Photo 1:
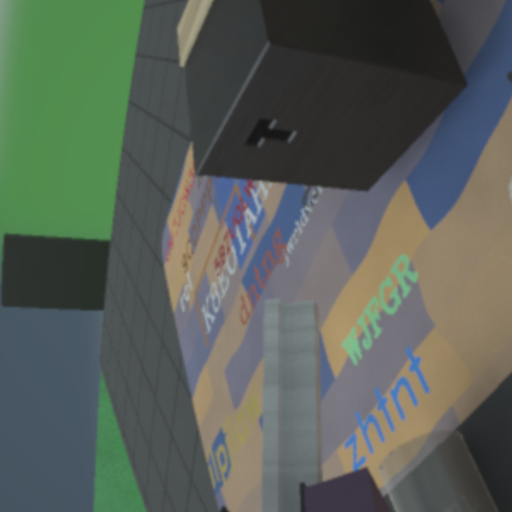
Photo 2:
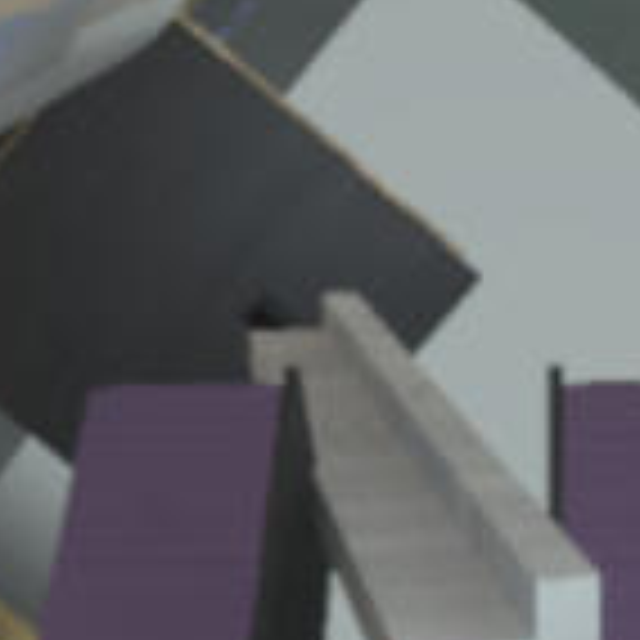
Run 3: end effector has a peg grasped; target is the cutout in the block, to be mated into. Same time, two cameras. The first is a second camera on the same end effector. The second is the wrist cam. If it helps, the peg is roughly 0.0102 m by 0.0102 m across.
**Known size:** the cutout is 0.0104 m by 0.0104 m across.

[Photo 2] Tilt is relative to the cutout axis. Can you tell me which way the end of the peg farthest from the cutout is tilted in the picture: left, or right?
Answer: Right
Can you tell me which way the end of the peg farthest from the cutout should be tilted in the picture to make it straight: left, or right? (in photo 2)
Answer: Left
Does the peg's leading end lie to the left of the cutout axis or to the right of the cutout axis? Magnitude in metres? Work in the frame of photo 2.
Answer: 0.0031 m right
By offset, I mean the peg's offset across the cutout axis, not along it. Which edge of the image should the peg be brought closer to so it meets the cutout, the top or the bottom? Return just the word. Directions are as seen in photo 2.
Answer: bottom
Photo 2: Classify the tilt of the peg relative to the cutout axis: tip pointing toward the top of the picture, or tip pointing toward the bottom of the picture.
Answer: up
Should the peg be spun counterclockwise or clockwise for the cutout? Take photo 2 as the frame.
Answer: Clockwise
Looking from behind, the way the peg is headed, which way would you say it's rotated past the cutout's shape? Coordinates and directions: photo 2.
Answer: Counterclockwise.
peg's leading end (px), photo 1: (293, 306)
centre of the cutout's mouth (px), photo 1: (272, 135)
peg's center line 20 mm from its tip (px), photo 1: (294, 393)
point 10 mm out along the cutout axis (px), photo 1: (278, 168)
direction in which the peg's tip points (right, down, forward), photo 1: [0.00, -0.85, 0.53]
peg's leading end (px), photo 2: (304, 347)
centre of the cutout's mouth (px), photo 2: (286, 336)
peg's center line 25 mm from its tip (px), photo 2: (341, 412)
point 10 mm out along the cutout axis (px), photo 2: (283, 346)
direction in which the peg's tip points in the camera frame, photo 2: [-0.26, -0.31, 0.91]
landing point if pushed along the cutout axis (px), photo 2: (311, 305)
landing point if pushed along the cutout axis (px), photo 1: (265, 146)
